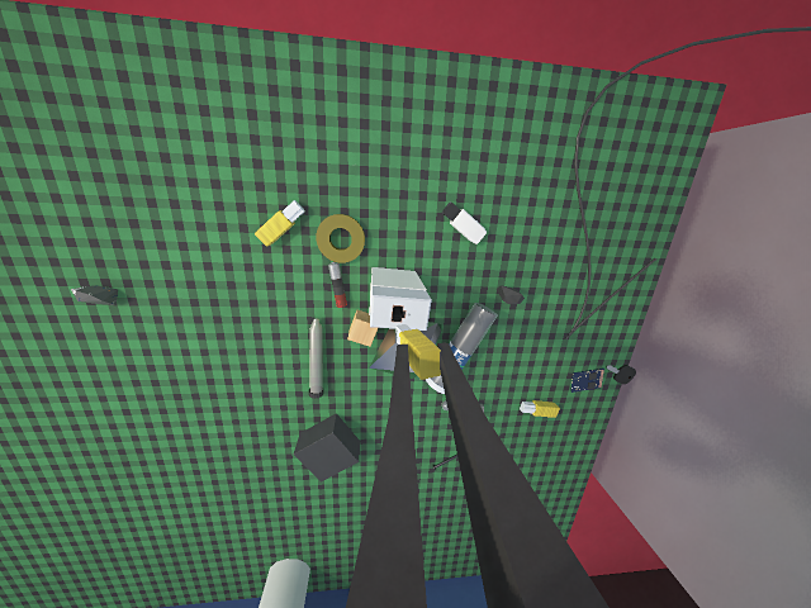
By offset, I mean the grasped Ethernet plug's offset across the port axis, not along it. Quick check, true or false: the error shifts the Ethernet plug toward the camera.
False

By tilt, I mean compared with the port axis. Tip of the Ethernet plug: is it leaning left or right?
Left.

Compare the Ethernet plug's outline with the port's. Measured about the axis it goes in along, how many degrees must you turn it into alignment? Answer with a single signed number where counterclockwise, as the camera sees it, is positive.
-8 degrees

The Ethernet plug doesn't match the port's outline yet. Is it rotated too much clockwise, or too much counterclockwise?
It's rotated too much counterclockwise.
